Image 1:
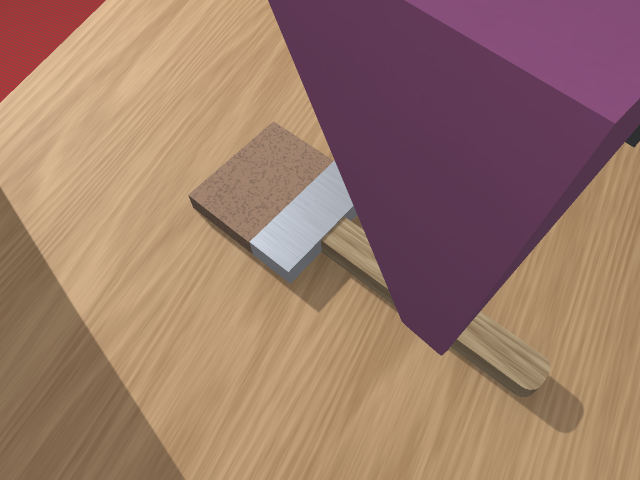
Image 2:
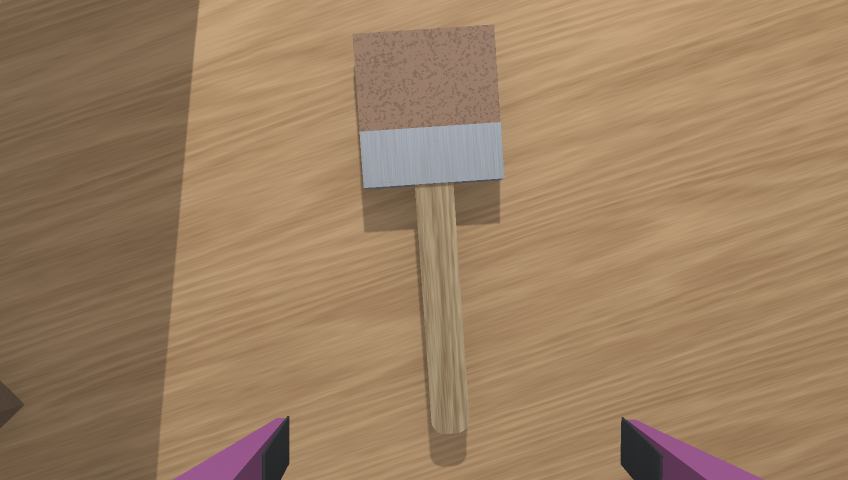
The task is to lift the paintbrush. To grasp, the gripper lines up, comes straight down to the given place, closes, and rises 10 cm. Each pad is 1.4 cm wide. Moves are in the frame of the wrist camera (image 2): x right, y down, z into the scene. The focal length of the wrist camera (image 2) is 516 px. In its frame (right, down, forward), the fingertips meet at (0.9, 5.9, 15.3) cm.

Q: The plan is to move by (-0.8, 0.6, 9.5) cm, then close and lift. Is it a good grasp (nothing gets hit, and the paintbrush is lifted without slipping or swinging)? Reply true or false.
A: true

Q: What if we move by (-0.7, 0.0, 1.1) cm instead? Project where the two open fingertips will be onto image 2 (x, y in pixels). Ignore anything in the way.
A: (277, 426) and (586, 427)

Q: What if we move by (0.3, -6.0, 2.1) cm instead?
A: (315, 237) and (605, 240)

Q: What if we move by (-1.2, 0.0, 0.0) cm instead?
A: (248, 439) and (579, 440)

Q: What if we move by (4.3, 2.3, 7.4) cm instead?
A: (430, 425) and (653, 426)
